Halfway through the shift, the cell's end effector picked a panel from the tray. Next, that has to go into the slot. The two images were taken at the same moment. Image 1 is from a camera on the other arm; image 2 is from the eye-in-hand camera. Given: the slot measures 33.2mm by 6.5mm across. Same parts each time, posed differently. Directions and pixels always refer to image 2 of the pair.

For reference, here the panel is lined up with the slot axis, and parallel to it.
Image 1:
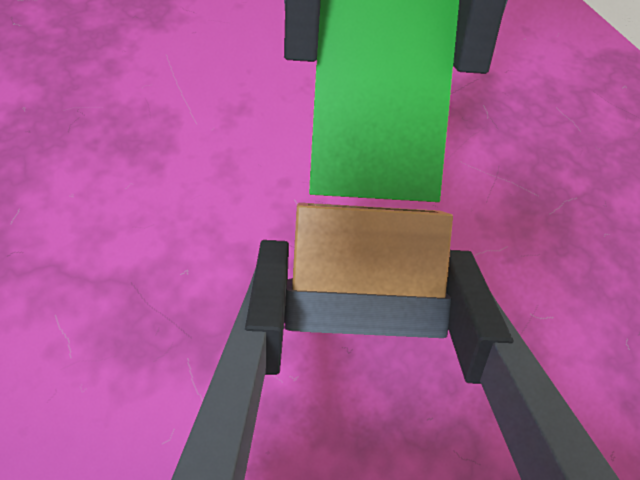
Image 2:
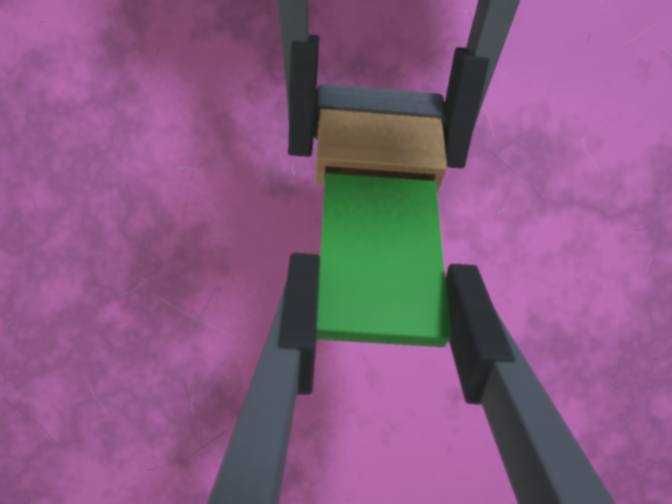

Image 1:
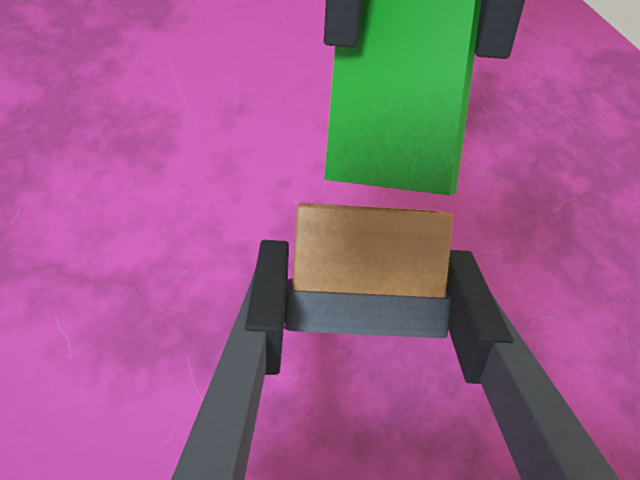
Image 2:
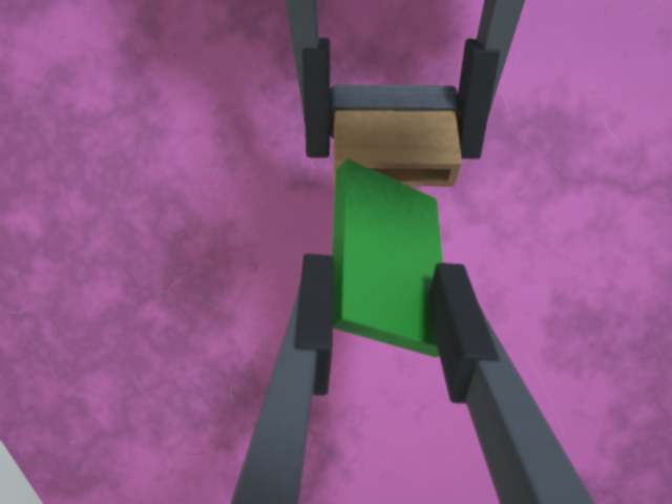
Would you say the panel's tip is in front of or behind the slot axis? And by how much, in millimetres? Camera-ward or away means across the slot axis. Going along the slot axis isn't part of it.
in front, 3.0 mm
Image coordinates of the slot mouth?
[395, 175]
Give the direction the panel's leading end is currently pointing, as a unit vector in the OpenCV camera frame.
[0.03, -0.84, 0.55]
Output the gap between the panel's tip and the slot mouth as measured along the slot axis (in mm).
5.7 mm

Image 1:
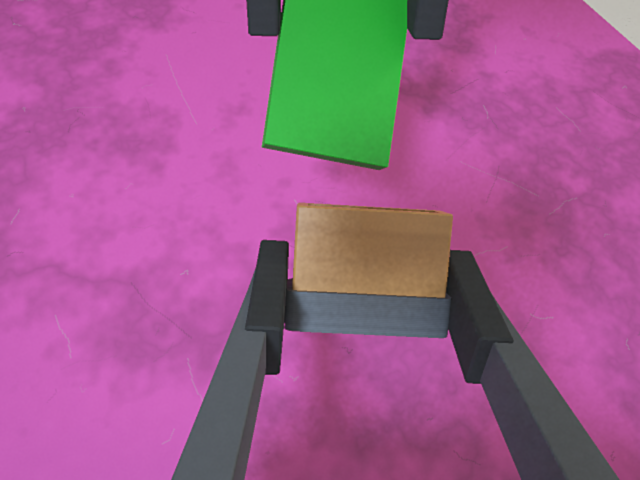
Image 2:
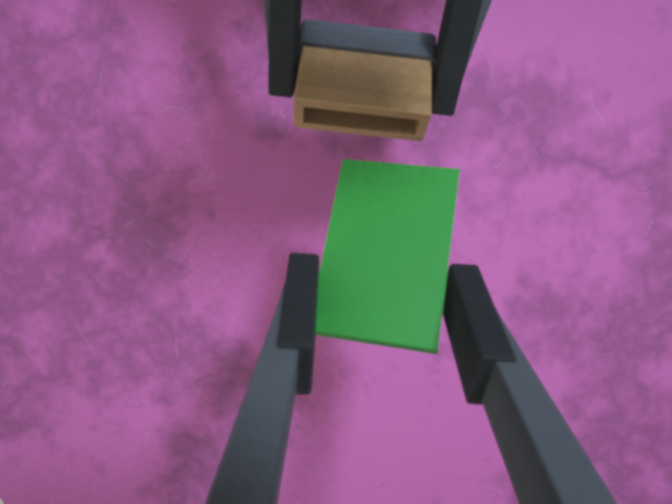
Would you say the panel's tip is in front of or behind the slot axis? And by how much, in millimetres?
behind, 5.5 mm
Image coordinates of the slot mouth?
[360, 121]
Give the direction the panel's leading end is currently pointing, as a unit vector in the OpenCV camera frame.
[0.18, -0.93, 0.32]
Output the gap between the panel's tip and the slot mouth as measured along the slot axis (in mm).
12.1 mm

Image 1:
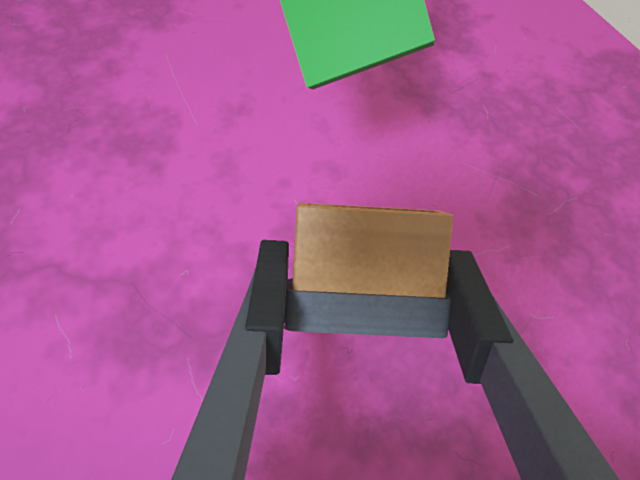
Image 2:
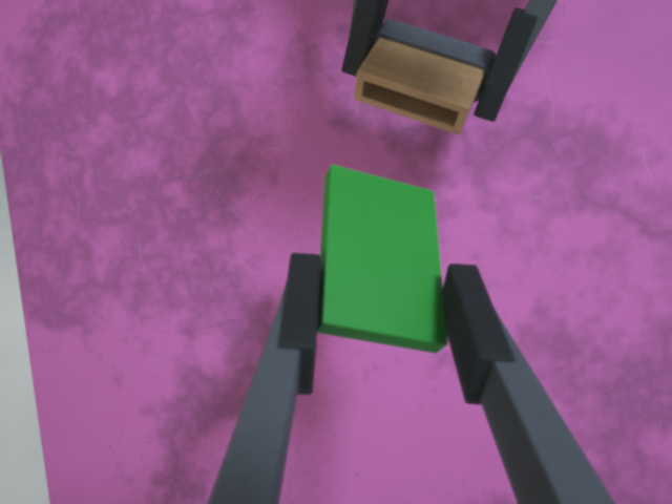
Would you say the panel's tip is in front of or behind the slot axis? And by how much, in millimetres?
behind, 2.0 mm
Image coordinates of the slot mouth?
[408, 103]
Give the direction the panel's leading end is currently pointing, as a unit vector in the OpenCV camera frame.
[0.03, -0.84, 0.55]
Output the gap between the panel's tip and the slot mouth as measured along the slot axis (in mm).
35.2 mm

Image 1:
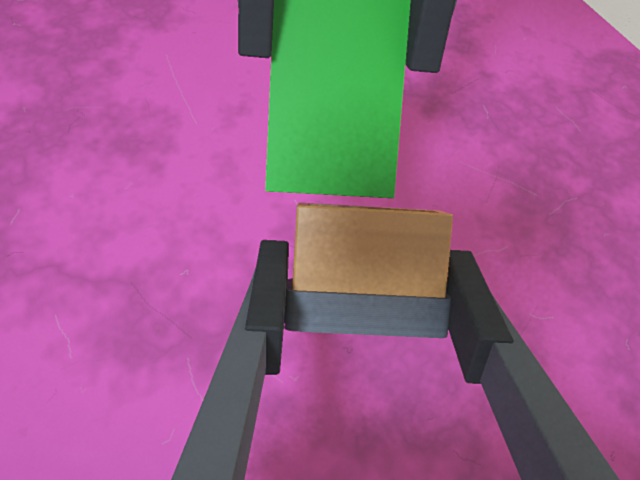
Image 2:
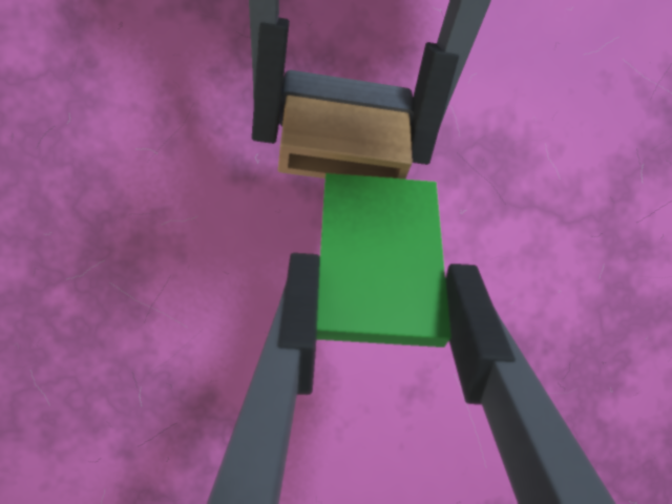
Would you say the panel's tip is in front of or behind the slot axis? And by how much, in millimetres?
behind, 3.8 mm
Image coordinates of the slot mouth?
[343, 168]
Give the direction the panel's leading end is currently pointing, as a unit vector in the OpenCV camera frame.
[0.03, -0.84, 0.55]
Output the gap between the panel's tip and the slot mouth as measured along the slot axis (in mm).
2.7 mm
